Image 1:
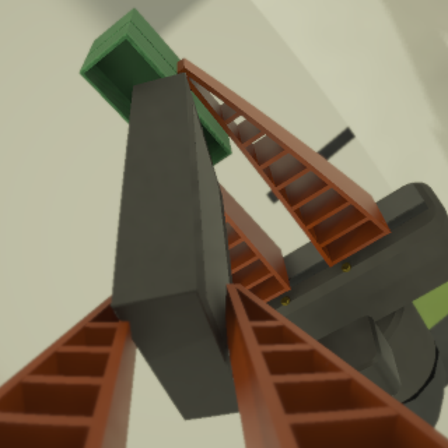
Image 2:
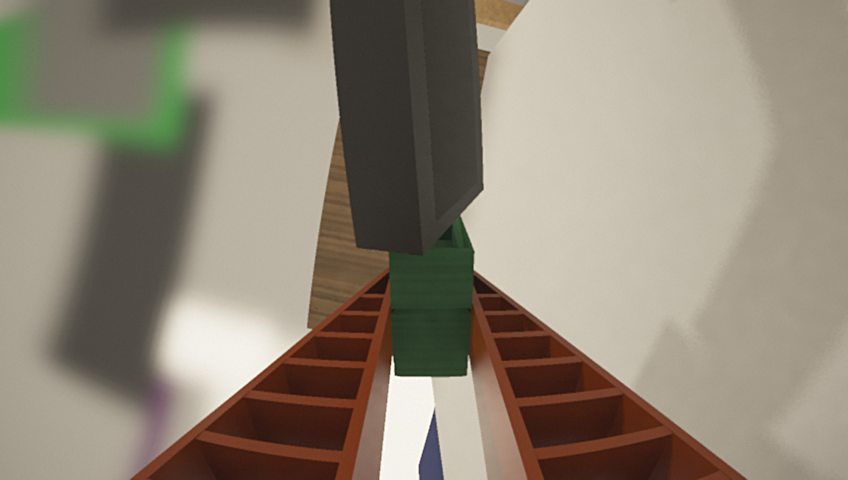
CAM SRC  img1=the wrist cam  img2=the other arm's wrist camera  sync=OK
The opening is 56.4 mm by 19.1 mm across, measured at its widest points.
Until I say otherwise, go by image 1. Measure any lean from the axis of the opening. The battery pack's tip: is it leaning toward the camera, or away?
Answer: toward

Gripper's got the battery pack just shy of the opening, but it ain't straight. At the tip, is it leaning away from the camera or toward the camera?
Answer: Toward

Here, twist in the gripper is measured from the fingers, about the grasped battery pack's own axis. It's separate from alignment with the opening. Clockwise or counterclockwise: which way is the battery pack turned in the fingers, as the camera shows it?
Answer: counterclockwise

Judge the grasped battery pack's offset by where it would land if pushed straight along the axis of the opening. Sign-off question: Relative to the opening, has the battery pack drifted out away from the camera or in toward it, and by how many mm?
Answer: Out away from the camera, 9 mm

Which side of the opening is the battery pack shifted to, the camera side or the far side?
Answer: The far side, 9 mm.

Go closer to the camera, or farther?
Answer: Closer.

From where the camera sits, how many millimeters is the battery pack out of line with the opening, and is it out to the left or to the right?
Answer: 8 mm, to the right

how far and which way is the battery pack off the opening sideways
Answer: 8 mm right

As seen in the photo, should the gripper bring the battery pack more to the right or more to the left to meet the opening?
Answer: It should bring it more to the left.

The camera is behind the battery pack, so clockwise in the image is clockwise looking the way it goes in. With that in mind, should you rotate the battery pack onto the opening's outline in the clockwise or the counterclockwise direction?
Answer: Rotate it in the counterclockwise direction.

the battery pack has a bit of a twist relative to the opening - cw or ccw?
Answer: cw
